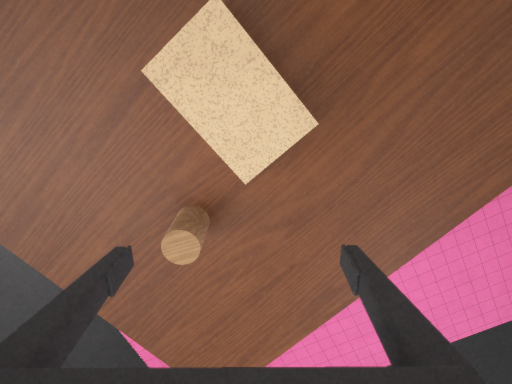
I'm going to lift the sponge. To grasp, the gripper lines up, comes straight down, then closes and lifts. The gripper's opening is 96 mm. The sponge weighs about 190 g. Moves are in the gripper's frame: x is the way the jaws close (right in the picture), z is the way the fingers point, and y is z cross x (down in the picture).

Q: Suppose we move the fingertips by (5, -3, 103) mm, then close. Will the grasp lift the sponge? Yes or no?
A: No

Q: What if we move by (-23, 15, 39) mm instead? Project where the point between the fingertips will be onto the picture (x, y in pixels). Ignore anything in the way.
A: (202, 243)

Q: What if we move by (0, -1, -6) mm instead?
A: (235, 260)
